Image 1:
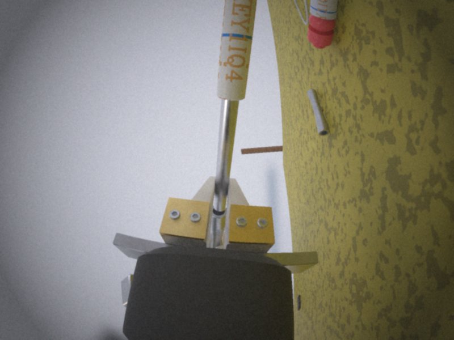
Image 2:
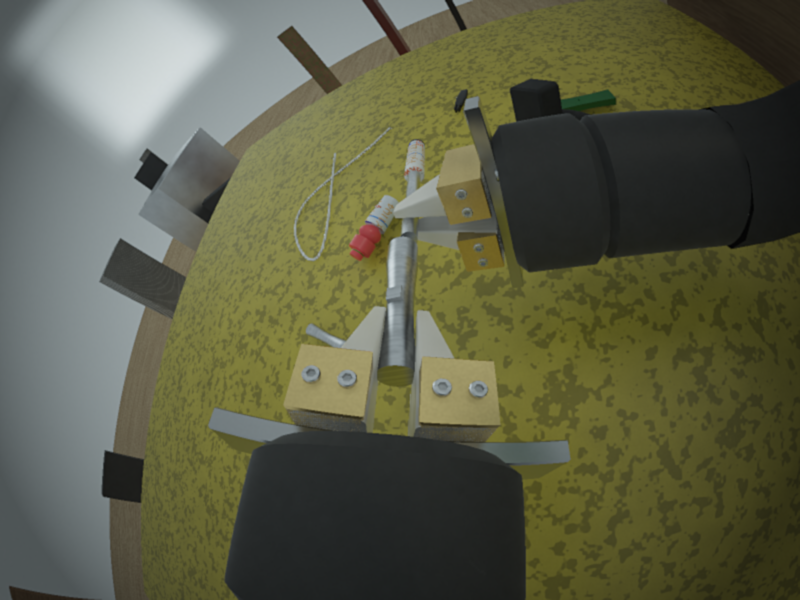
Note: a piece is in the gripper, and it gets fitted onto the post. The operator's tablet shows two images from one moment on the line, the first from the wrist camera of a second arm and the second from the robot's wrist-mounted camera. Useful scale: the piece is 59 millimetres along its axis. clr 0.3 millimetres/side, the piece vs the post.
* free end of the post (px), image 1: (219, 206)
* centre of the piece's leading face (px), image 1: (218, 210)
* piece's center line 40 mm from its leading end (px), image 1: (216, 243)
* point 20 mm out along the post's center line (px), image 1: (218, 225)
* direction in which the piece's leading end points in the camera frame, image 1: [0.08, -0.82, -0.57]
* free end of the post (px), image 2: (408, 238)
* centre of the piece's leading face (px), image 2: (403, 248)
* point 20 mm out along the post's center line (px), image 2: (406, 269)
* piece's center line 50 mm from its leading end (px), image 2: (397, 350)
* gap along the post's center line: 6.5 mm
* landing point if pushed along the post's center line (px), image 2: (404, 239)
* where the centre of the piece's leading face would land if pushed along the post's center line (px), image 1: (219, 204)
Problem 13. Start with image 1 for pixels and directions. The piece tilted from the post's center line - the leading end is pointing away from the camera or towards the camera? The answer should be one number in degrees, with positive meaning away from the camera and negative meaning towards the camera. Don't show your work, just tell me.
2
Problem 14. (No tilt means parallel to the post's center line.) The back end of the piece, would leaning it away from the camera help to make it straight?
Yes
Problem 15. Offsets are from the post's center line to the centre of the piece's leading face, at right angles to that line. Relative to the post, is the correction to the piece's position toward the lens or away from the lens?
Toward the lens
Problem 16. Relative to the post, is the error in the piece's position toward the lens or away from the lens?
Away from the lens
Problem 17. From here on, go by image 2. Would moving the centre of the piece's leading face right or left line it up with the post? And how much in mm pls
right, 2.0 mm
